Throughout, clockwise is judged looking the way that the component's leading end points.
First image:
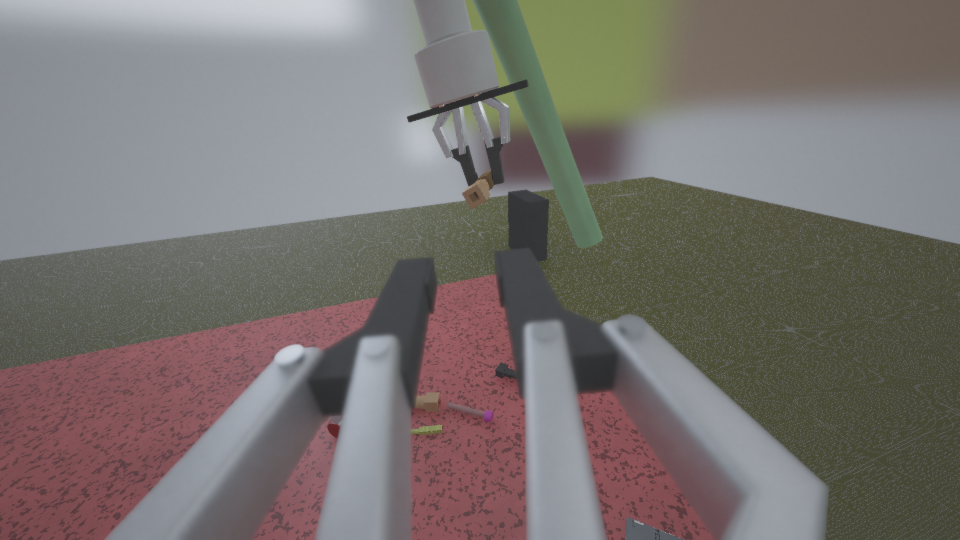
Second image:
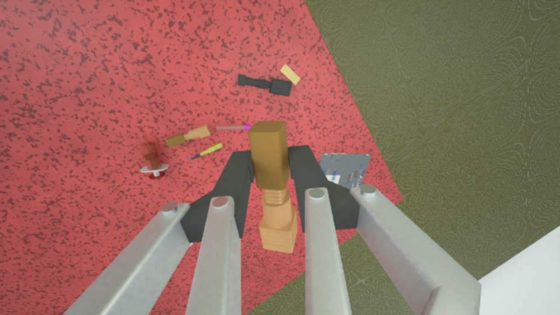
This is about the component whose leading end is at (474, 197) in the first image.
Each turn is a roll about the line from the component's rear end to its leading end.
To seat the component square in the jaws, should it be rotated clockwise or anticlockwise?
anticlockwise
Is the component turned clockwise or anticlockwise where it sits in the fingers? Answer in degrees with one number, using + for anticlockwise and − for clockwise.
-16
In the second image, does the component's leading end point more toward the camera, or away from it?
away
